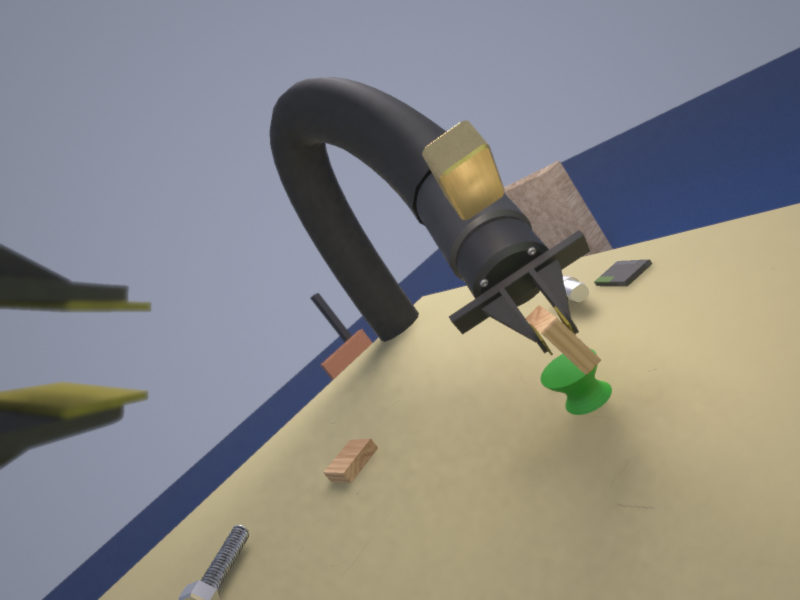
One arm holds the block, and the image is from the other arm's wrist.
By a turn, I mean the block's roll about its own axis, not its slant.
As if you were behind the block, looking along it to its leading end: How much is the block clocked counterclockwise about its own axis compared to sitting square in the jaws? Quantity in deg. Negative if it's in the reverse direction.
-12
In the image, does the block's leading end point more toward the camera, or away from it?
toward
